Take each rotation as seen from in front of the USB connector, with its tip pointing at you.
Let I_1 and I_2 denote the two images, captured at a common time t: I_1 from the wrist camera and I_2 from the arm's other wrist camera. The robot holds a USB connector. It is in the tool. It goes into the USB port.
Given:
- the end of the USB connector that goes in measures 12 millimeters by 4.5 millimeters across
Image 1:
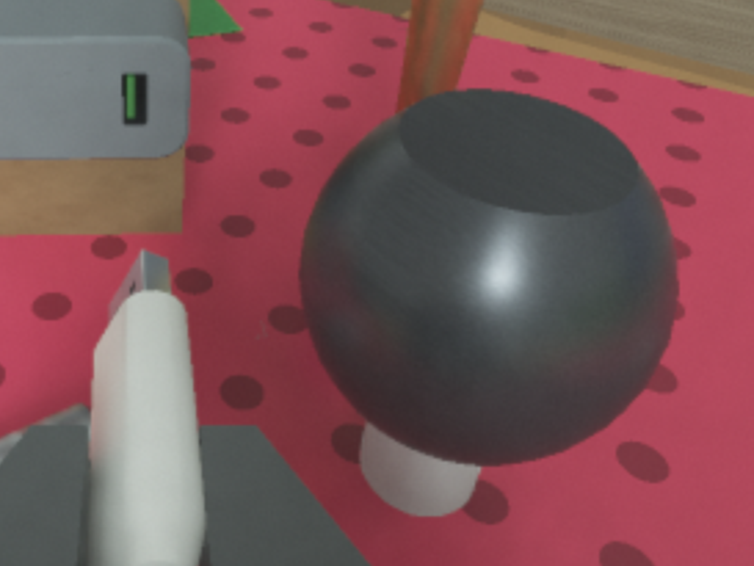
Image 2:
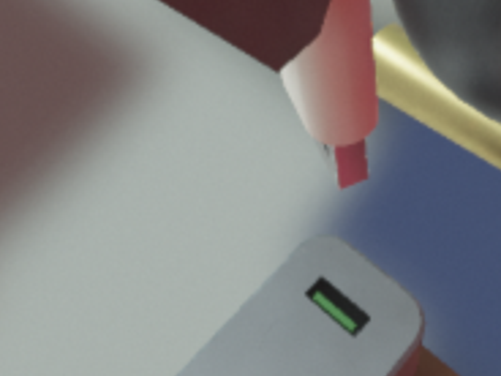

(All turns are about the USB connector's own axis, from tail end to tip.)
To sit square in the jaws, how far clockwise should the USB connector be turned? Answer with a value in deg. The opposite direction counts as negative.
+26
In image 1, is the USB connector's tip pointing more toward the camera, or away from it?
away
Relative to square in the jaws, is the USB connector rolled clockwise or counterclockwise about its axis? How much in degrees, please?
26° counterclockwise
